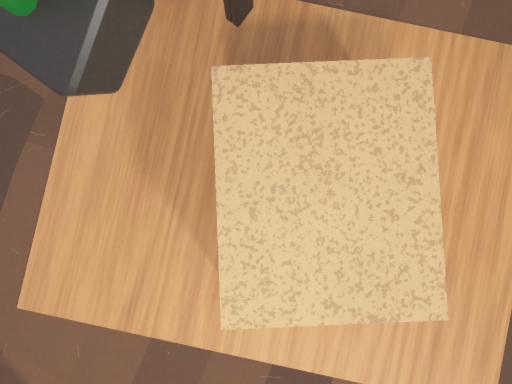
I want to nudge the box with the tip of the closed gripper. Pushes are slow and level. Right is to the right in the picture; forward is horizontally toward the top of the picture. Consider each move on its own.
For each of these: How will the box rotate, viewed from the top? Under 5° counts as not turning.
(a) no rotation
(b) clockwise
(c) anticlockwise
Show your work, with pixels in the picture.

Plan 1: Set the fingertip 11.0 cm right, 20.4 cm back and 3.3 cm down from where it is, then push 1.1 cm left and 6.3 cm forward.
Center of mass: [314, 193]
Path: [402, 334] to [384, 241]
Looking along the push, its line passes 4.6 cm right of the center of mass.
Pushing on the right turns it counterclockwise.
Answer: c

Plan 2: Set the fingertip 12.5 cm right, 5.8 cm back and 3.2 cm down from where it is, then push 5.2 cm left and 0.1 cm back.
Center of mass: [314, 193]
Path: [421, 122] to [347, 123]
Looking along the push, its line passes 4.9 cm right of the center of mass.
Pushing on the right turns it counterclockwise.
Answer: c

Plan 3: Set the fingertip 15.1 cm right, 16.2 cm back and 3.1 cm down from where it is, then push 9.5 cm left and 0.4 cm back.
Center of mass: [314, 193]
Path: [464, 273] to [324, 279]
Looking along the push, its line passes 5.8 cm left of the center of mass.
Pushing on the left turns it clockwise.
Answer: b

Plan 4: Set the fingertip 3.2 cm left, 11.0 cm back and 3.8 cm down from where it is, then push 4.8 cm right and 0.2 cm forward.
Center of mass: [314, 193]
Path: [197, 198] to [264, 195]
Looking along the push, its line passes 0.1 cm left of the center of mass.
That leaves almost no lever to turn it.
Answer: a

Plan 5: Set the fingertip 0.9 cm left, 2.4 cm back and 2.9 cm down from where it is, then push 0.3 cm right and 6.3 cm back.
Center of mass: [314, 193]
Path: [229, 72] to [233, 163]
Looking along the push, its line passes 5.1 cm right of the center of mass.
Pushing on the right turns it counterclockwise.
Answer: c

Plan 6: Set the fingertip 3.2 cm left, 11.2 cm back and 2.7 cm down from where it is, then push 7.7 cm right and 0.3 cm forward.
Center of mass: [314, 193]
Path: [194, 199] to [308, 194]
The line of the push goes through the center of mass.
That leaves almost no lever to turn it.
Answer: a

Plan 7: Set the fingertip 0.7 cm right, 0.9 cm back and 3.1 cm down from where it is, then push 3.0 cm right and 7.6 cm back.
Center of mass: [314, 193]
Path: [252, 53] to [296, 161]
Looking along the push, its line passes 0.1 cm left of the center of mass.
That leaves almost no lever to turn it.
Answer: a

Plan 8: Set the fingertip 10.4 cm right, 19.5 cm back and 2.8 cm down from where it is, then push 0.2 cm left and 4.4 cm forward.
Center of mass: [314, 193]
Path: [397, 325] to [393, 258]
Looking along the push, its line passes 5.4 cm right of the center of mass.
Pushing on the right turns it counterclockwise.
Answer: c
